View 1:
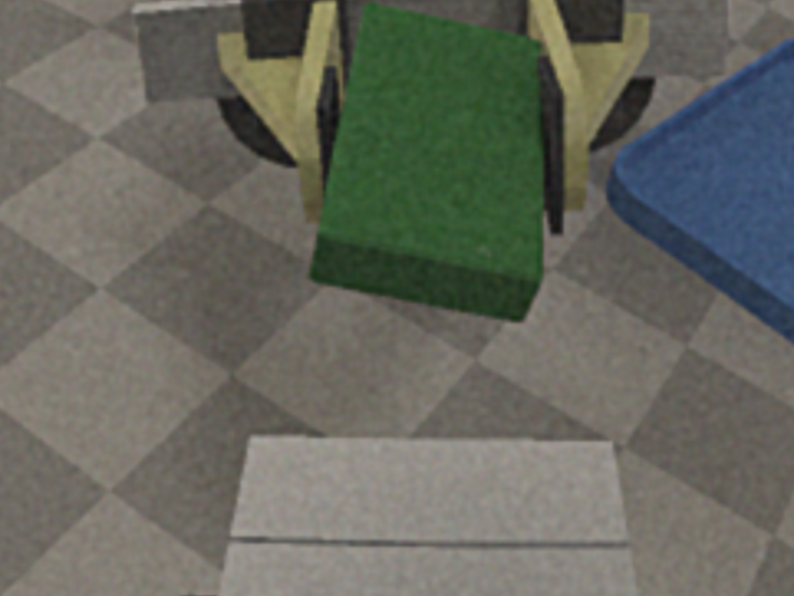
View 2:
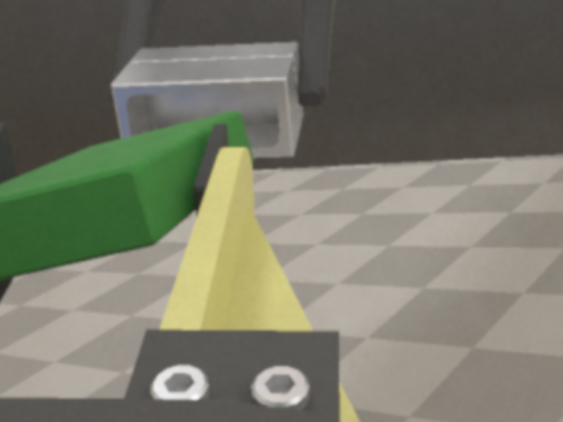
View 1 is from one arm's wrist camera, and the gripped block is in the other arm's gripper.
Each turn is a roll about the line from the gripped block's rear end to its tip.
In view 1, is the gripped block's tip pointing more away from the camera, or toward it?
Toward
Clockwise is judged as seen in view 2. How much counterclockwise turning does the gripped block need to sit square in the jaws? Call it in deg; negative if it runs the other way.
-15
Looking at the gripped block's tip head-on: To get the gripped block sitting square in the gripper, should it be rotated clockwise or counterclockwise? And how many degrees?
Counterclockwise, 15°
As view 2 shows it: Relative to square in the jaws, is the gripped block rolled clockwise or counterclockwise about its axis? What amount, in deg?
Counterclockwise, 15°
